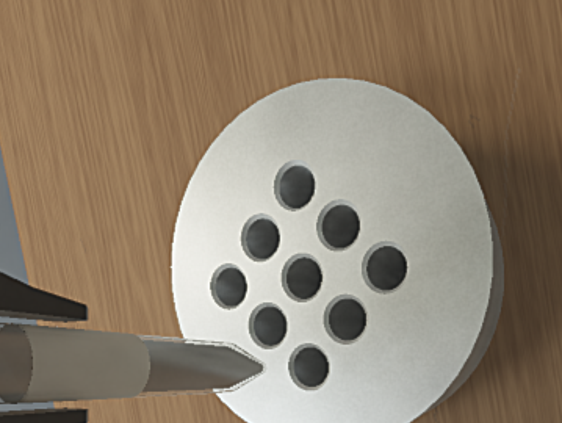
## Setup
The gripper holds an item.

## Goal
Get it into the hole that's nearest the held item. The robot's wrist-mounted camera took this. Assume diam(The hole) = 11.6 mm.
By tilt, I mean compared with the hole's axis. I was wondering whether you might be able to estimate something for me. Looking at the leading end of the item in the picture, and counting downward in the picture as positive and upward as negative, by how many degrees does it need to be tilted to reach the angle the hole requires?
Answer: -5.0°
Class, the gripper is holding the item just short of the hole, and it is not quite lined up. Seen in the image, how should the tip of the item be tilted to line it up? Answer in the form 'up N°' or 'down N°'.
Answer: up 5.0°
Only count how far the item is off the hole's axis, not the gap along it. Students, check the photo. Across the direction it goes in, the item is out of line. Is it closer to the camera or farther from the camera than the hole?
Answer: Closer
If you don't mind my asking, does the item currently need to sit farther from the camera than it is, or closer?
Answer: farther
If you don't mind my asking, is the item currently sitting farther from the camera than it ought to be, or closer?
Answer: closer
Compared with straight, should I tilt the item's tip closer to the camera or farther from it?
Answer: Farther from the camera.
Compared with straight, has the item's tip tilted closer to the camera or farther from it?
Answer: Closer to the camera.
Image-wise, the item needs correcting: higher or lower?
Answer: Lower
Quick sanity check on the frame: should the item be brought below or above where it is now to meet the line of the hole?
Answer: Below
